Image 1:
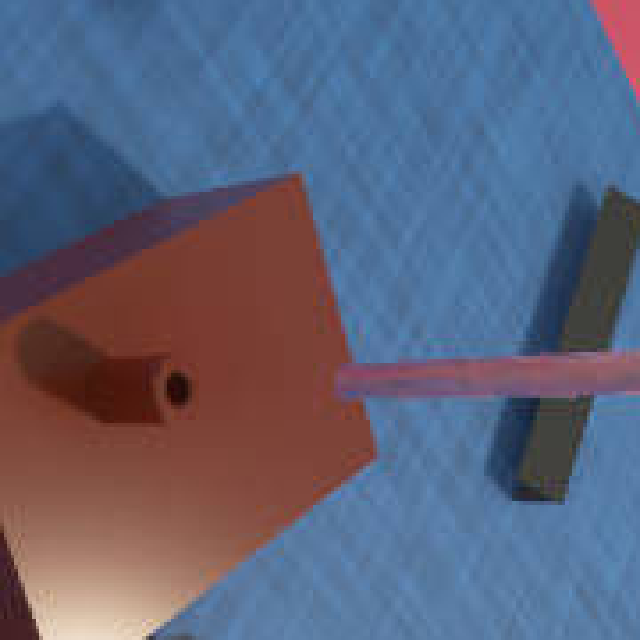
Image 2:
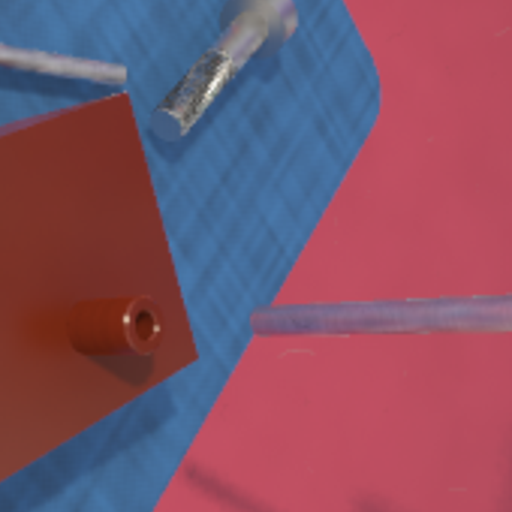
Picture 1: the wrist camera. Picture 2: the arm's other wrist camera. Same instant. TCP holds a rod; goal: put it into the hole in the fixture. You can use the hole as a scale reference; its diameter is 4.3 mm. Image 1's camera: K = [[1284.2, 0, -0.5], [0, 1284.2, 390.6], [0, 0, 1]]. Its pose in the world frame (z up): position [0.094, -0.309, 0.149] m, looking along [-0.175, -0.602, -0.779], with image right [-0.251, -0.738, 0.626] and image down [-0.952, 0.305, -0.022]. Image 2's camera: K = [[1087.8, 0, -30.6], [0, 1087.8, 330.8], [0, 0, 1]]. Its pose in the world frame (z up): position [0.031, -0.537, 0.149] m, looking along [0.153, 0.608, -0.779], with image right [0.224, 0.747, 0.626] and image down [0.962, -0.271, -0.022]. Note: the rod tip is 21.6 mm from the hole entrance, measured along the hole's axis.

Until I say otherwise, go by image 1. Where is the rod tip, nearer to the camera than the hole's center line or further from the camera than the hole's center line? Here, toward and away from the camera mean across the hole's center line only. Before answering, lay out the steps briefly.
Image 1: tip at [341, 382], hole at [179, 388]
Image 2: tip at [255, 321], hole at [146, 325]
Let g be the gap along the axis, d the offset away from image 1's camera, and s the offset downward in image 1
s ≈ -0.1 mm
In image 1 it looks 17.7 mm out along the axis: 0.73 g + 0.69 d = 17.7
In image 2 it looks 14.1 mm out along the axis: 0.74 g - 0.67 d + 0.03 s = 14.1
Solving: g = 21.6 mm, d = 2.8 mm
Final answer: further
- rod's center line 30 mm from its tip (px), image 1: [611, 372]
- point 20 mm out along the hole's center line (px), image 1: [312, 384]
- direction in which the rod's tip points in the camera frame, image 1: [-0.63, 0.03, 0.78]
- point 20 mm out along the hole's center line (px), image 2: [259, 321]
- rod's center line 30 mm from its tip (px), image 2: [484, 313]
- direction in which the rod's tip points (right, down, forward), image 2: [-0.62, 0.02, 0.78]
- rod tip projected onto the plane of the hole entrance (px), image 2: [132, 325]
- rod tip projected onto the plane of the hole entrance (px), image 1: [196, 387]
